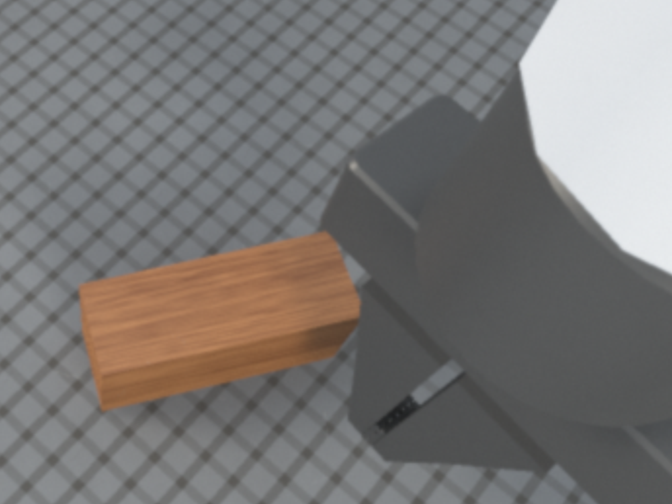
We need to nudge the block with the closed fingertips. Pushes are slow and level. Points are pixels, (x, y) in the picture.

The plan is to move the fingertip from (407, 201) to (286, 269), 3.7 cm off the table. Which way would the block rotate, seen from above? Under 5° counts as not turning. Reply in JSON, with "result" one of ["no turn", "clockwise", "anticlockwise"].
{"result": "no turn"}

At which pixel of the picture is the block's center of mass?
(213, 323)
